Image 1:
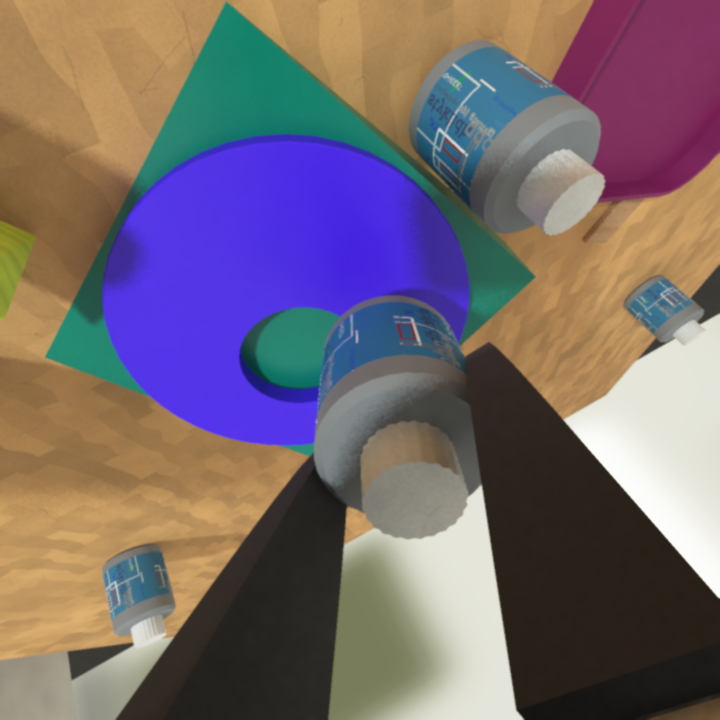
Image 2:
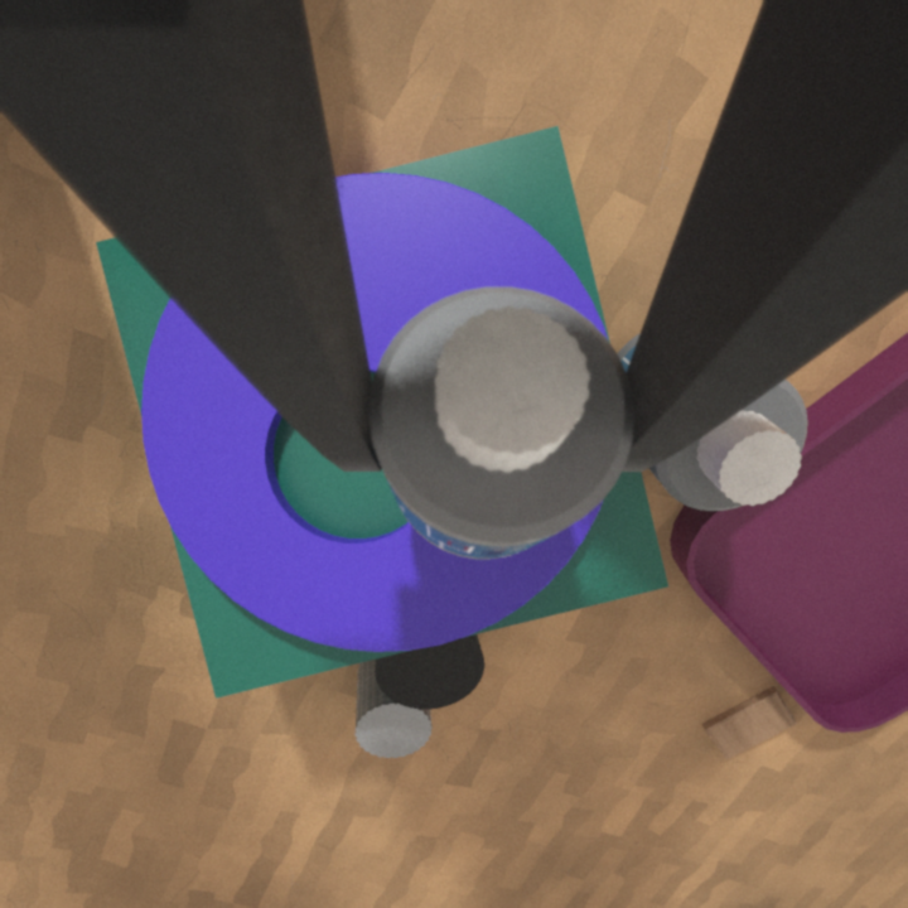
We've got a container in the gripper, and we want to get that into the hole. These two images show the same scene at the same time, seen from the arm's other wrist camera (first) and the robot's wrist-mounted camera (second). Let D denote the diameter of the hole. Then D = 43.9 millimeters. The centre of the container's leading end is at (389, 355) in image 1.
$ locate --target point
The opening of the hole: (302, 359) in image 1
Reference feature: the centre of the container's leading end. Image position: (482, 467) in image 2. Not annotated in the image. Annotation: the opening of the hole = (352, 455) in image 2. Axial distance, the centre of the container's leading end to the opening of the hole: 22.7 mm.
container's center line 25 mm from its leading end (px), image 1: (397, 401)
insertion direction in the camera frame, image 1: [-0.15, -0.64, 0.76]
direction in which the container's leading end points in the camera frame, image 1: [-0.02, -0.47, 0.88]
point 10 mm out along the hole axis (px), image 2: (346, 457)
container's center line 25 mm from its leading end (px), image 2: (491, 440)
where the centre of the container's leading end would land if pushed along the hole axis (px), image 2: (478, 462)
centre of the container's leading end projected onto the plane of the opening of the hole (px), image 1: (375, 312)

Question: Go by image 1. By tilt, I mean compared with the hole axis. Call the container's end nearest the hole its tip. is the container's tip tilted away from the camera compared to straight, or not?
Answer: yes

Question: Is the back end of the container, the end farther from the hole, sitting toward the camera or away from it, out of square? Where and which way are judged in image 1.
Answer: Toward the camera

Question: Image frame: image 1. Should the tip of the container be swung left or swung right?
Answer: It should be swung left.

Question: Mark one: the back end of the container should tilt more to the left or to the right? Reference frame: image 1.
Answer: right

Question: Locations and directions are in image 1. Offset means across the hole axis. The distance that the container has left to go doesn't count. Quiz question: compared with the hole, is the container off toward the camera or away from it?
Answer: Toward it

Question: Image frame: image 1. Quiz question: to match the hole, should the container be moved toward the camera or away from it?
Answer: Away from it

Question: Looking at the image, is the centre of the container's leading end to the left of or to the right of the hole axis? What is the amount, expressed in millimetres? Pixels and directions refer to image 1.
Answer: 27.9 mm right

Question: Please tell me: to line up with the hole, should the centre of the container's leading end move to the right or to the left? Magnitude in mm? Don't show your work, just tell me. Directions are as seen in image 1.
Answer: 27.9 mm left
